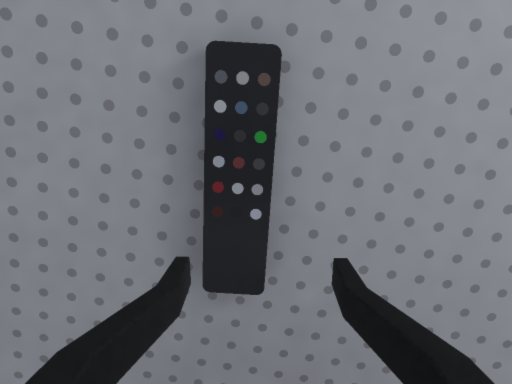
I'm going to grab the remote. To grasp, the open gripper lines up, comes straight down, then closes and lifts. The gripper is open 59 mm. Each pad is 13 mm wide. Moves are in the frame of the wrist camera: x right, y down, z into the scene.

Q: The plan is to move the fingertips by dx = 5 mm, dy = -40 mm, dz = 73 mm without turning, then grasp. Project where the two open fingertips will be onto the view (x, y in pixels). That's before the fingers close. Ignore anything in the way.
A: (219, 179) and (314, 180)

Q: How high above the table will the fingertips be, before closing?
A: 10 mm

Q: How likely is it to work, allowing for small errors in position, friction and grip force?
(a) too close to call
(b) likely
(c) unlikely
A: c

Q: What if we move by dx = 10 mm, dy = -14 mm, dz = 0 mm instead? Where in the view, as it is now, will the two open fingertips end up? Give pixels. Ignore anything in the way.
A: (215, 236) and (357, 237)

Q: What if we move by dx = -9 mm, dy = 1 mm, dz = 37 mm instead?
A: (186, 256) and (299, 257)

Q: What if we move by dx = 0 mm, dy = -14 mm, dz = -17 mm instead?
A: (181, 243) and (342, 245)

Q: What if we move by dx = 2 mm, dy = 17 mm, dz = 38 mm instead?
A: (208, 286) and (320, 287)
